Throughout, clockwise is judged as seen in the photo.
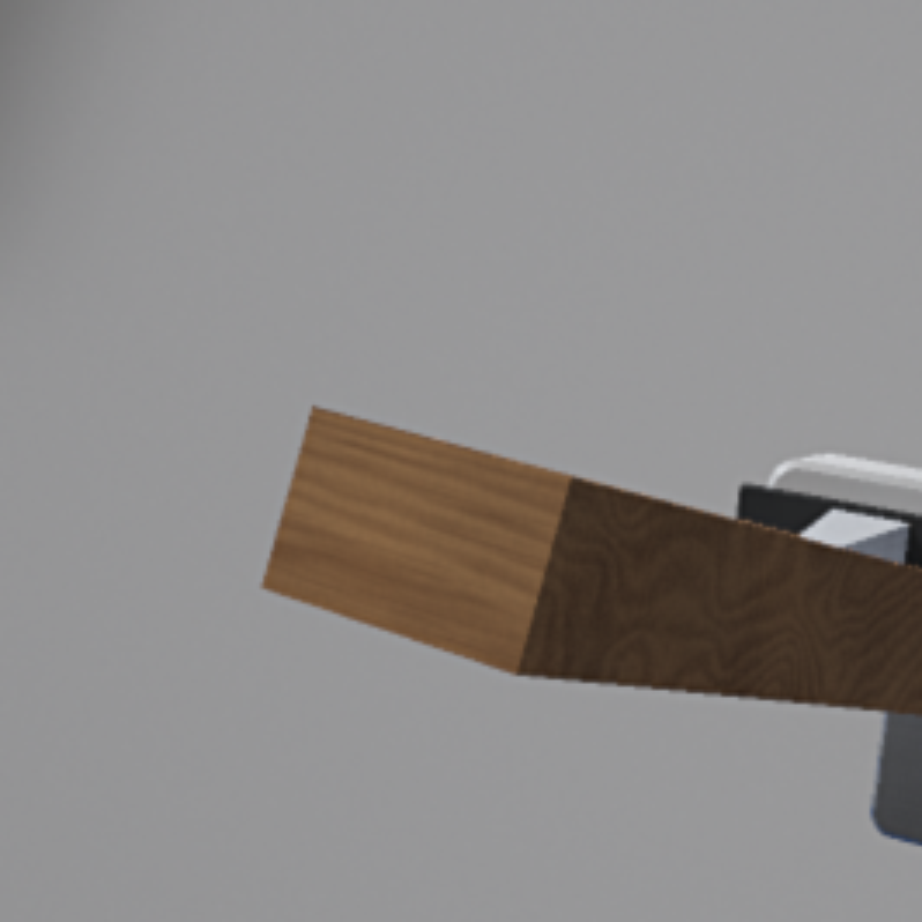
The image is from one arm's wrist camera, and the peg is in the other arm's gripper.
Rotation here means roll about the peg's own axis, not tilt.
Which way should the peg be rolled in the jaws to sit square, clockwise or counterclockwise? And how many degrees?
4 degrees counterclockwise
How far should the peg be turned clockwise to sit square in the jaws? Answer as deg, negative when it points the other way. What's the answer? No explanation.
-4
